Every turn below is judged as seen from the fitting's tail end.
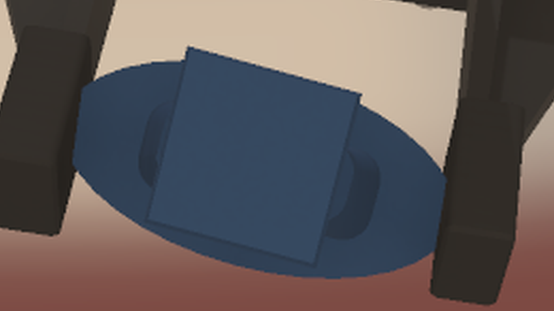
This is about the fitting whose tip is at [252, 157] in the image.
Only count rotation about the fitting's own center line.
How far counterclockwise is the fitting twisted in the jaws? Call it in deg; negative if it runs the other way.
5.9
